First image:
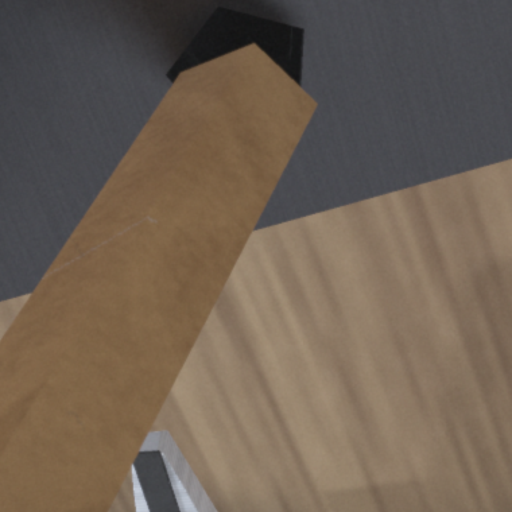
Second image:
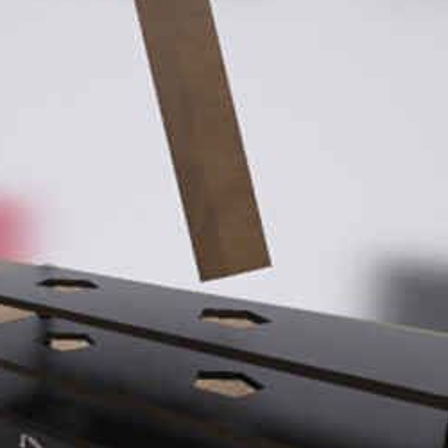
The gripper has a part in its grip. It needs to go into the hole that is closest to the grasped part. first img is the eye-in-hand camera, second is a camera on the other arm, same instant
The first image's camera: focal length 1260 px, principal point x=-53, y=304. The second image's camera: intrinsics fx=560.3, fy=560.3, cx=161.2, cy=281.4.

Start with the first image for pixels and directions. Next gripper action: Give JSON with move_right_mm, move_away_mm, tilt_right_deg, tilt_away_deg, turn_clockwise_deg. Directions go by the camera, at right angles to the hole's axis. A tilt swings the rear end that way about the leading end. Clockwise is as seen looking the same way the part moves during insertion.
{"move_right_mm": -0.2, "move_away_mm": -0.1, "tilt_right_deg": 20, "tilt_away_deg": -4, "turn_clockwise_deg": -24}
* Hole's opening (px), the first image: x=240, y=72
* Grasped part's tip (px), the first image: x=245, y=107
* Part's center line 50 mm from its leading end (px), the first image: x=95, y=363
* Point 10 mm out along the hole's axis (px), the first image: x=243, y=105
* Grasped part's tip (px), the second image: x=237, y=274
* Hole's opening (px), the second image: x=233, y=316
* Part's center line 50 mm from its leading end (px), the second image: x=189, y=70
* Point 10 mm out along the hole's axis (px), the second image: x=237, y=276
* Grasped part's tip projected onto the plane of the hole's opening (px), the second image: x=233, y=317
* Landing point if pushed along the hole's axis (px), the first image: x=241, y=72
